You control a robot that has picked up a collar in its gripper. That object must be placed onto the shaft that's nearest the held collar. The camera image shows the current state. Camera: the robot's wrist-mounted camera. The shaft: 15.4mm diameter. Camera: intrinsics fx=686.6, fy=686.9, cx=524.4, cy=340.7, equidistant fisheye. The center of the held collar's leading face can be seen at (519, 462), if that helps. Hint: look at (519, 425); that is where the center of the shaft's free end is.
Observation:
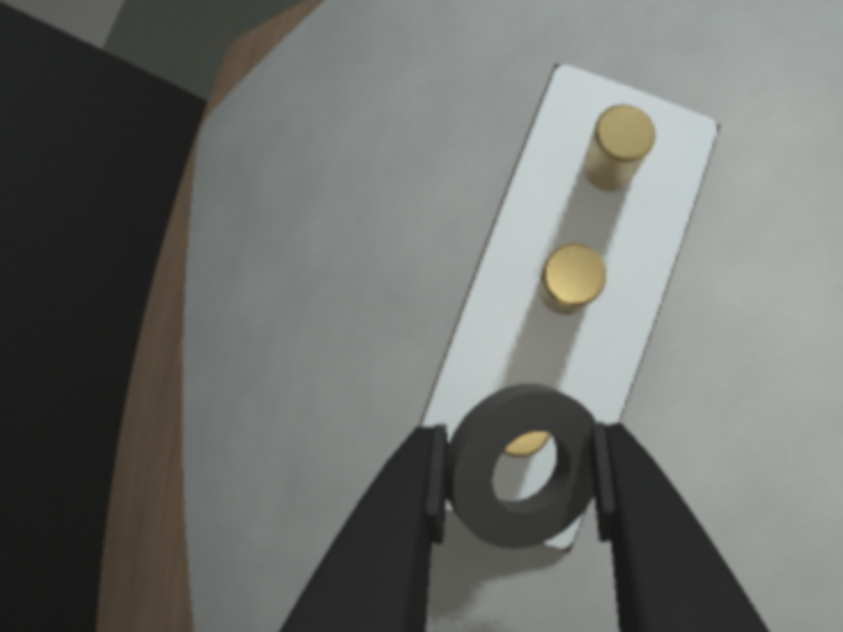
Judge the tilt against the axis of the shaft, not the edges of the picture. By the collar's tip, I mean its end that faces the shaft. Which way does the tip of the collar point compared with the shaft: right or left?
Left
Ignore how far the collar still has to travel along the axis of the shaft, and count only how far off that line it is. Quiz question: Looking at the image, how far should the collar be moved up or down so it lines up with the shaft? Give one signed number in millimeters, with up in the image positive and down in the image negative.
+5.8 mm
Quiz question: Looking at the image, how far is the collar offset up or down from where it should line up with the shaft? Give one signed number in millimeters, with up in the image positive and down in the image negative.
-5.8 mm
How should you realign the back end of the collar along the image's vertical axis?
Tilt it up
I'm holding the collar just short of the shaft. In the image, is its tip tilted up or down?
Up
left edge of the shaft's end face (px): (491, 425)
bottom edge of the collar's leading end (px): (511, 535)
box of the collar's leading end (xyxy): [442, 383, 589, 535]
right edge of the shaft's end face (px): (548, 425)
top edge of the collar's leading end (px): (527, 383)
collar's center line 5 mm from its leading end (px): (530, 471)
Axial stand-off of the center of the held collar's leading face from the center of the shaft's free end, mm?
Can't tell exactly from nearly end-on: roughly 7 to 24 mm. A side view would settle it.
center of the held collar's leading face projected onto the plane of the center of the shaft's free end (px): (519, 450)
